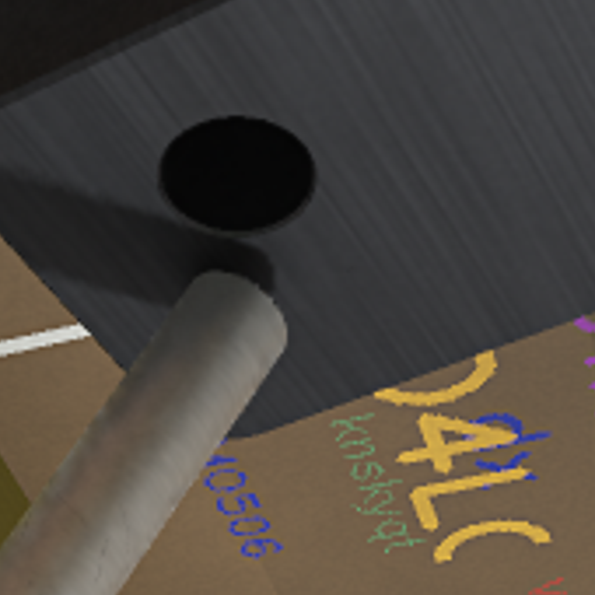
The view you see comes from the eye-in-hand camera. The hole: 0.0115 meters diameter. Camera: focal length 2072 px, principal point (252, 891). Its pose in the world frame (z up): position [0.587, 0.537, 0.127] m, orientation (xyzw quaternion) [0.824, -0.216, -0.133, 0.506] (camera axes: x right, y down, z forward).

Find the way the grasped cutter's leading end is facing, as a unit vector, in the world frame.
[0.42, -0.23, -0.88]
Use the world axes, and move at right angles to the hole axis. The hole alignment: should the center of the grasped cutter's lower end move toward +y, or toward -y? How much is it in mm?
10.6 mm +y
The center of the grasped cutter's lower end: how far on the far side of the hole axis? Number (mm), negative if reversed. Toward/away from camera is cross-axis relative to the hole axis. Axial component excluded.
12.0
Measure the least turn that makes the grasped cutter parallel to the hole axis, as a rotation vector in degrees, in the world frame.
[14, 25, 0]
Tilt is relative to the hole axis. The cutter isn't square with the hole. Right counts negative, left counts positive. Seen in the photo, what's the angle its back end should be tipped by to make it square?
-28°
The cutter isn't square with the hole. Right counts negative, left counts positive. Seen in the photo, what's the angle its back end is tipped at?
28°
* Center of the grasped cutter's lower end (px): (243, 308)
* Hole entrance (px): (236, 178)
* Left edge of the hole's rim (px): (161, 178)
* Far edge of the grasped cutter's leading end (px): (243, 339)
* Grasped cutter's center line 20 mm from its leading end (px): (119, 485)
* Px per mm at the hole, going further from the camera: 10.0
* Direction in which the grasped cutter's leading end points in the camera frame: [0.47, -0.79, 0.39]
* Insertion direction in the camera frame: [0.00, -0.89, 0.45]
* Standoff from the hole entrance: 1.9 mm
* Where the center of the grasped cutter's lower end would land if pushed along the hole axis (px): (243, 291)
